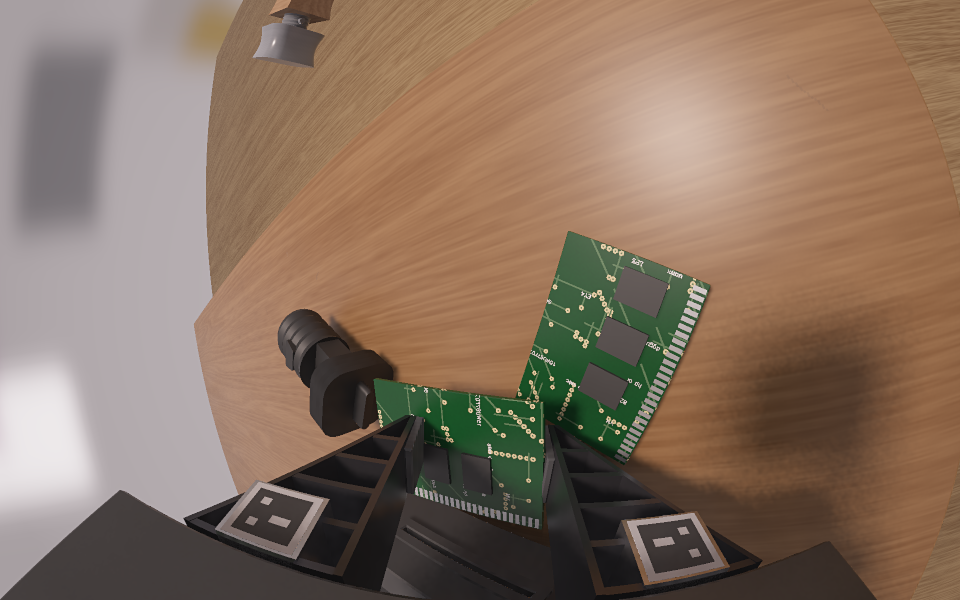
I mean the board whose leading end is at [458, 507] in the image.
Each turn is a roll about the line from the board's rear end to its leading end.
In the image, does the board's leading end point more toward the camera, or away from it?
Away
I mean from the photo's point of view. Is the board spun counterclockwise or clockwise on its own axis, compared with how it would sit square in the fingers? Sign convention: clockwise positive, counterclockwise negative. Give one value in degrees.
26
